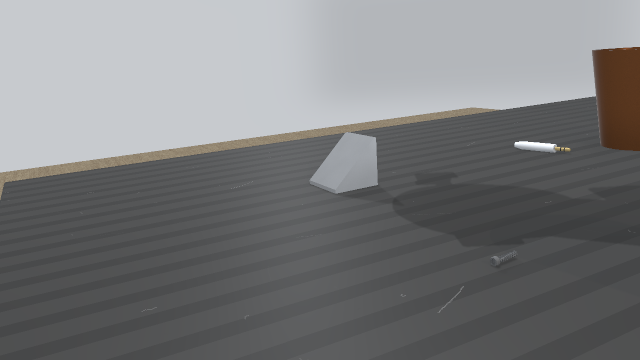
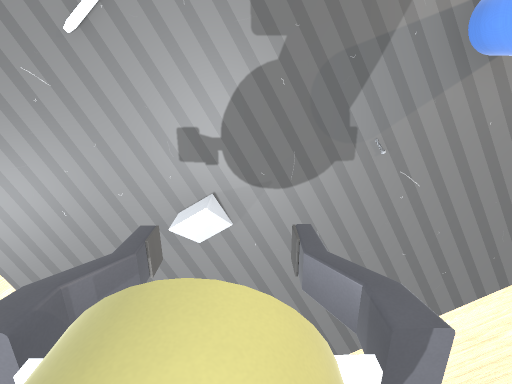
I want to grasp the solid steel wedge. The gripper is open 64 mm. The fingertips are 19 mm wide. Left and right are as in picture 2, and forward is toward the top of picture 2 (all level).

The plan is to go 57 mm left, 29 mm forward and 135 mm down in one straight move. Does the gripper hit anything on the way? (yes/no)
no
